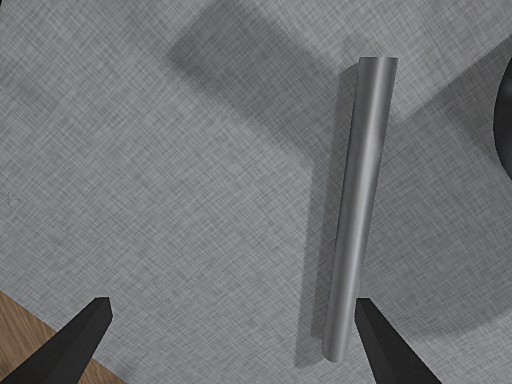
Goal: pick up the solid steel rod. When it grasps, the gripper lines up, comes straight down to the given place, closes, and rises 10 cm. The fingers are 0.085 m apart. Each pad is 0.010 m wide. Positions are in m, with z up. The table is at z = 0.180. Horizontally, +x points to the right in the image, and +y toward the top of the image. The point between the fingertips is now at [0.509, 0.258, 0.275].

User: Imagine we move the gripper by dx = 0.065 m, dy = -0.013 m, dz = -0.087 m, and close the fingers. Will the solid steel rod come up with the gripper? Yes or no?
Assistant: Yes
